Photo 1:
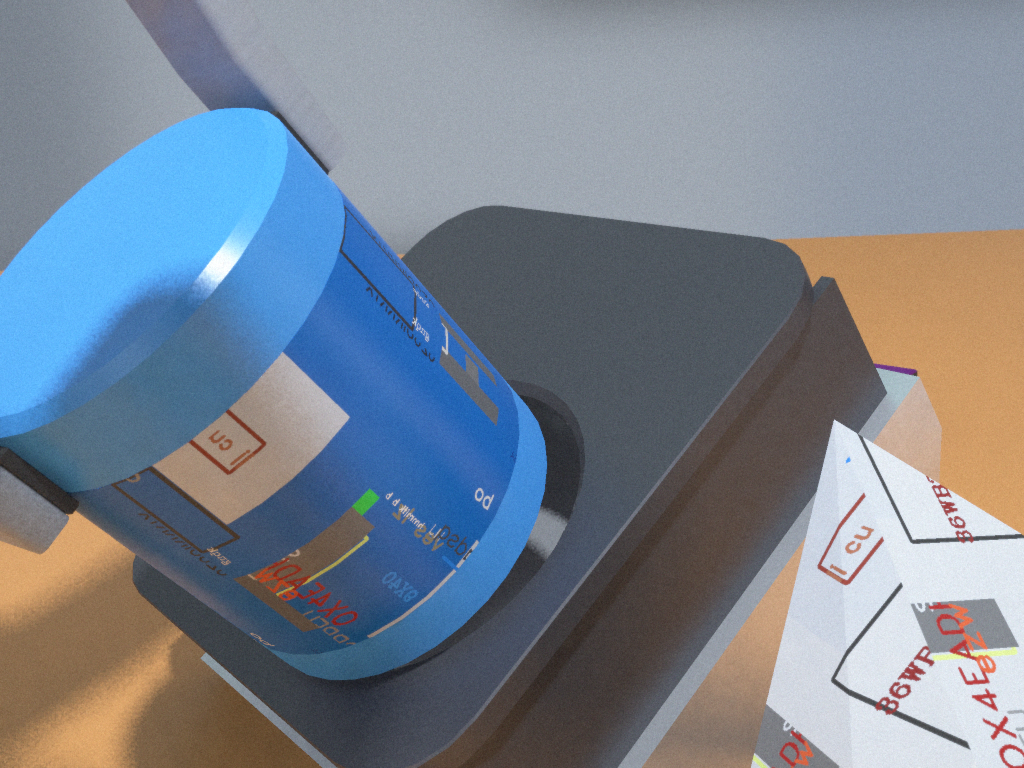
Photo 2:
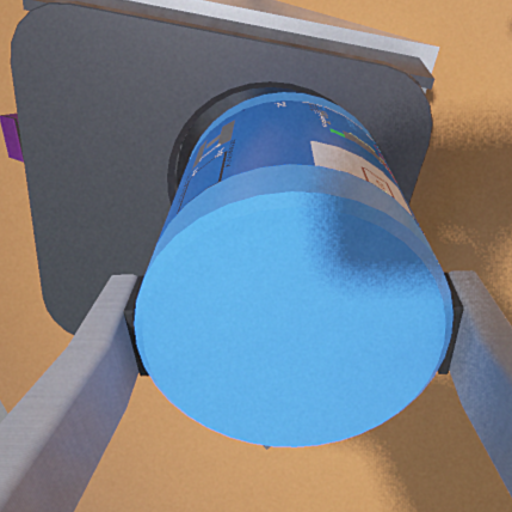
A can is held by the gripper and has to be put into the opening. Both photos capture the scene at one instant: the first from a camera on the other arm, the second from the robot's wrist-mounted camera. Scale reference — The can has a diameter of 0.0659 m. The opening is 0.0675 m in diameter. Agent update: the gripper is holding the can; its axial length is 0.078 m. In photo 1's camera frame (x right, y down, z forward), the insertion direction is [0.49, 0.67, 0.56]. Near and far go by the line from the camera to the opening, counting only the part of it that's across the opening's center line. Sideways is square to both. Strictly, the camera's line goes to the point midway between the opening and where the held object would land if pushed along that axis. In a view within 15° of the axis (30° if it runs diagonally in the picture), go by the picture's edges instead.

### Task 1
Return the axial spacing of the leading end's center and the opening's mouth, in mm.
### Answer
2.9

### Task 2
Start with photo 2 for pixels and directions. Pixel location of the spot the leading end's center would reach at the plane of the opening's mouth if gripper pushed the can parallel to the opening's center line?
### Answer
(286, 193)

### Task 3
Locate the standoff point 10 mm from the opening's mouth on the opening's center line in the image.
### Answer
(269, 208)

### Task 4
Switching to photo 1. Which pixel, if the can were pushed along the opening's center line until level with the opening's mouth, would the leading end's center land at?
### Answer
(411, 534)

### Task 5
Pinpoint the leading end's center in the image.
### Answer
(403, 525)

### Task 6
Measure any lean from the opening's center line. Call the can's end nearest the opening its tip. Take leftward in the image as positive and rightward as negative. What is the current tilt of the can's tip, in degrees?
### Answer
-4°

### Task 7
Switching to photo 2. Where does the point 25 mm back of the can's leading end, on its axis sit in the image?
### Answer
(287, 231)

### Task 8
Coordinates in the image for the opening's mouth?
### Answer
(272, 195)

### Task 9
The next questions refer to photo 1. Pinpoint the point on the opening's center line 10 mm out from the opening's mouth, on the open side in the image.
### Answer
(393, 483)

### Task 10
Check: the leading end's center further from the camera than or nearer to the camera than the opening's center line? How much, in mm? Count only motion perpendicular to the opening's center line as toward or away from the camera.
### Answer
2.6 mm nearer

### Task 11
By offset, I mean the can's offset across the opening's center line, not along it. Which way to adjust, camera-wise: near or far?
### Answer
Far.

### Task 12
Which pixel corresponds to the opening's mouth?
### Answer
(421, 515)

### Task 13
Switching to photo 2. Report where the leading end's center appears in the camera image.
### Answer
(285, 197)

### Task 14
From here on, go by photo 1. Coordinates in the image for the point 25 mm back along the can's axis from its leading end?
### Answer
(323, 451)

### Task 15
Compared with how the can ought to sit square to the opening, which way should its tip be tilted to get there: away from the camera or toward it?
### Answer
Toward it

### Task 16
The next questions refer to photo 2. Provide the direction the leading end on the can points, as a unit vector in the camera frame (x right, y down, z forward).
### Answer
[-0.01, -0.58, 0.82]
